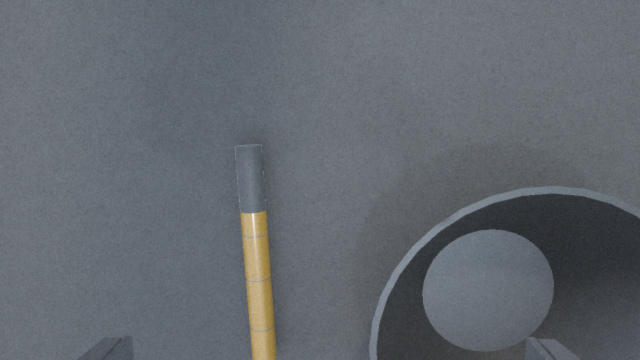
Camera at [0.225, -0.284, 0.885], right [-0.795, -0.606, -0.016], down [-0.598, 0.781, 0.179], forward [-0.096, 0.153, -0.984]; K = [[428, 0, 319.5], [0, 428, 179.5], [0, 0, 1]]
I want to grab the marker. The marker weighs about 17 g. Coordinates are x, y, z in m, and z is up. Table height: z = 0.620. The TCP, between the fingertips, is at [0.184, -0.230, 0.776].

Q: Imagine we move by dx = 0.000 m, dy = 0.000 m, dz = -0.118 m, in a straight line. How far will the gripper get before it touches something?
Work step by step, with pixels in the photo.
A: Path of the gripper's tip: [327, 352] to [327, 228]
Height above the table: 0.156 m to 0.038 m
After 0.091 m, a finger hits the bowl at [440, 234].
Answer: About 0.091 m

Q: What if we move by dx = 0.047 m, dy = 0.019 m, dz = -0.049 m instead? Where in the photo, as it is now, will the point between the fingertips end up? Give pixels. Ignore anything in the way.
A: [200, 245]

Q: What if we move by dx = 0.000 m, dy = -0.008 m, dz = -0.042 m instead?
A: [341, 270]

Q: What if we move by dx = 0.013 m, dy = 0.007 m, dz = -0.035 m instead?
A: [287, 289]

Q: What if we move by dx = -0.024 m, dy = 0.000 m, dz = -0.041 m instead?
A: [377, 324]
